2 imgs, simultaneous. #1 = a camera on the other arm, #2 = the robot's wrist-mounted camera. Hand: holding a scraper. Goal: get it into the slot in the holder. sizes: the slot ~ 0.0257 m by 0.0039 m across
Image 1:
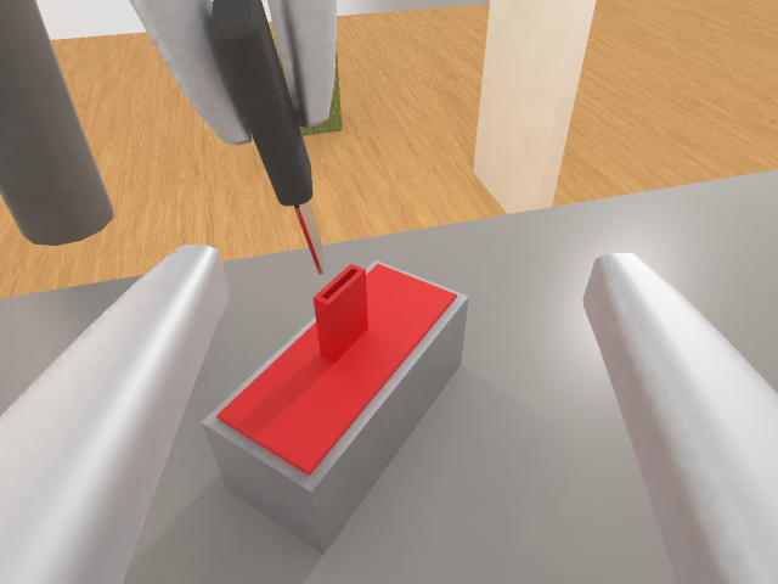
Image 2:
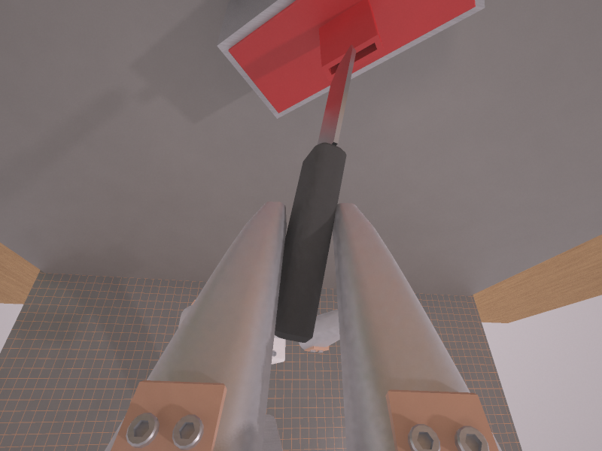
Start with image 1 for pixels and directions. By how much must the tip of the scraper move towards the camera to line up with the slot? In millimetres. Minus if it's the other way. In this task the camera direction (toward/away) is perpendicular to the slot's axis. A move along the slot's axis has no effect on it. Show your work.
Image 1: tip at (322, 262), slot at (340, 283)
Image 2: tip at (345, 55), slot at (352, 59)
Let g be the gap along the axis, d the offset away from image 1's camera, and s the offset to the right in image 1
s ≈ -7.3 mm
In image 1 it looks 10.9 mm out along the axis: 0.77 g + 0.64 d + 0.01 s = 10.9
In image 2 it looks -2.4 mm out along the axis: 0.51 g - 0.7 d + 0.5 s = -2.4
Solving: g = 9.8 mm, d = 5.4 mm
Answer: +5.4
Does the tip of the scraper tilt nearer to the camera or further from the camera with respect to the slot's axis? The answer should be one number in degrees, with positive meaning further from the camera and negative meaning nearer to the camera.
+18
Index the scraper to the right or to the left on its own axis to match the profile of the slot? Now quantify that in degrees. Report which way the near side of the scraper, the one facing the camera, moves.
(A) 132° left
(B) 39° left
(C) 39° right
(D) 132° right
B
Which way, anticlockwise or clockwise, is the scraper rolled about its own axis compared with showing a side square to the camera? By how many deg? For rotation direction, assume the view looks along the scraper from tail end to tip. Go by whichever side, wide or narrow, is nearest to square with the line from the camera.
12° clockwise
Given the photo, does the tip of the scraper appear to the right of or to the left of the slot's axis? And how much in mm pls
7.3 mm left
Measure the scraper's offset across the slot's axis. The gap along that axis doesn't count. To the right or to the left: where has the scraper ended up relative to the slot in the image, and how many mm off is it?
To the left, 7.3 mm
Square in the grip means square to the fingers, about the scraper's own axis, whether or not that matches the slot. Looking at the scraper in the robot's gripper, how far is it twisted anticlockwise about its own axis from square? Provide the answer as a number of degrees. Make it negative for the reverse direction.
-20
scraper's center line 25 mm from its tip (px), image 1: (311, 230)
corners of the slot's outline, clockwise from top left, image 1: (320, 296), (352, 268), (358, 270), (327, 299)
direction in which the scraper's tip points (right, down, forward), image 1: [0.09, 0.51, 0.86]
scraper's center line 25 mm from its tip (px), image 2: (336, 98)
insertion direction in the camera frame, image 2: [-0.01, -0.85, 0.52]
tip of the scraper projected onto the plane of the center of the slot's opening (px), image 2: (343, 44)
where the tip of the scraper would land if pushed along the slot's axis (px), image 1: (324, 278)
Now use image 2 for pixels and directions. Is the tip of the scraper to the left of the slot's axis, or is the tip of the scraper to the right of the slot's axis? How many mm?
3.0 mm left
